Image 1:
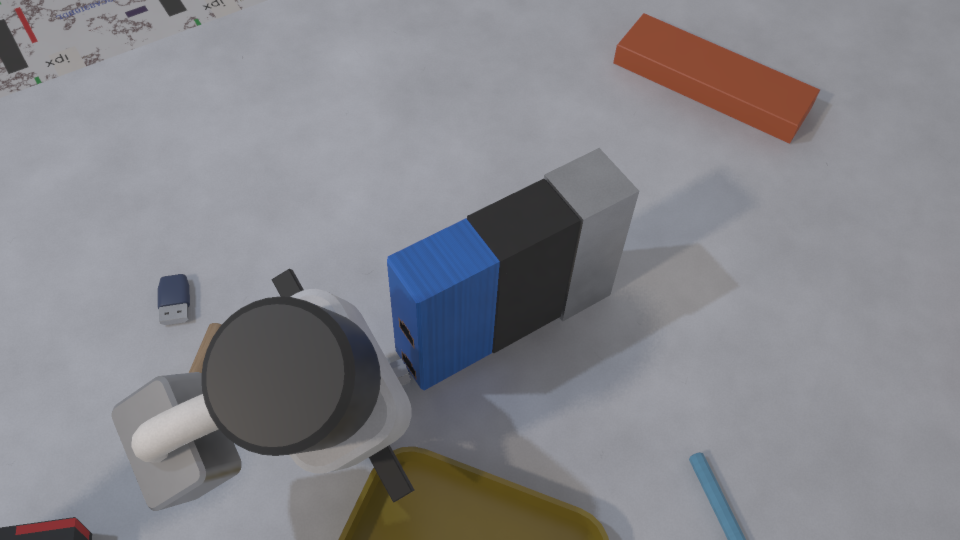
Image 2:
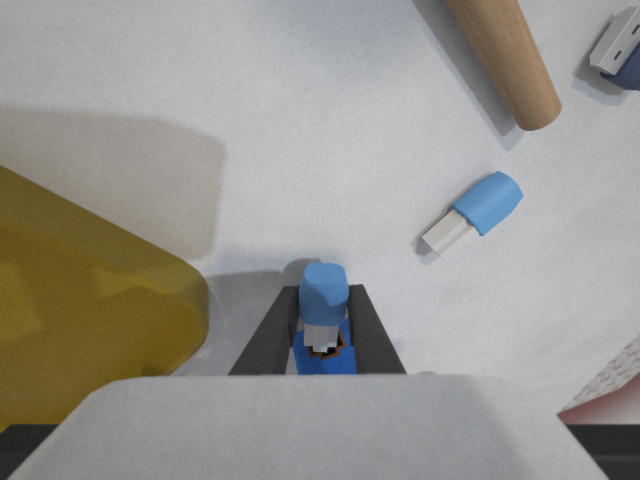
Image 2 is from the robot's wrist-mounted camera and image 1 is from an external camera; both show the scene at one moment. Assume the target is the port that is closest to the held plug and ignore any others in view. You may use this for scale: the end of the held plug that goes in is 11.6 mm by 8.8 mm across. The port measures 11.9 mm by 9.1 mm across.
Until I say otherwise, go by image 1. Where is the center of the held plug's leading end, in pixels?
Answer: x=406, y=370

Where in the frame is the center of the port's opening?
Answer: x=408, y=364

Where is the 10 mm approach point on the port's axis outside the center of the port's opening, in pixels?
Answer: x=391, y=374

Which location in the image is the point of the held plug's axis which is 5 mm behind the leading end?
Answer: x=396, y=374

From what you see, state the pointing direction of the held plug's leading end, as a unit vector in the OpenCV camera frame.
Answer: [0.90, -0.35, 0.28]

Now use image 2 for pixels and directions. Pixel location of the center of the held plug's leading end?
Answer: x=320, y=338

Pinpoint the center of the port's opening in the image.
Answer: x=325, y=341

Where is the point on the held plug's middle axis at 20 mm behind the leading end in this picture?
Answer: x=322, y=302

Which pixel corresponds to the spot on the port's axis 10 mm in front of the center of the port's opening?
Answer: x=323, y=325

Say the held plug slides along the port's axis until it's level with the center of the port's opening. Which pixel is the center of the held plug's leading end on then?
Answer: x=320, y=343

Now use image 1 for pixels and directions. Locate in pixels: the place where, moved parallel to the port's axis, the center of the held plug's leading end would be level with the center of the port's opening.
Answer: x=410, y=367

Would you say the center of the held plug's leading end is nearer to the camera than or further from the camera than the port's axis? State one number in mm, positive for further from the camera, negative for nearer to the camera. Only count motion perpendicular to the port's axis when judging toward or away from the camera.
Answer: -1

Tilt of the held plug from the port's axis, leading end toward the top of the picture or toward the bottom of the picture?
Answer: down

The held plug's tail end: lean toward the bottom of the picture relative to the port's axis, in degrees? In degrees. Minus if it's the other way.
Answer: -6

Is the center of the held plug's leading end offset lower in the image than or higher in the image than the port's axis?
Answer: lower

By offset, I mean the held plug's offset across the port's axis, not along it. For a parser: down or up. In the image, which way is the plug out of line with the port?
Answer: down

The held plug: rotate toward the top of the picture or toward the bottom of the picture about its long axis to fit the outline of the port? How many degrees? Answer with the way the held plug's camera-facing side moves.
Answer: 18° up
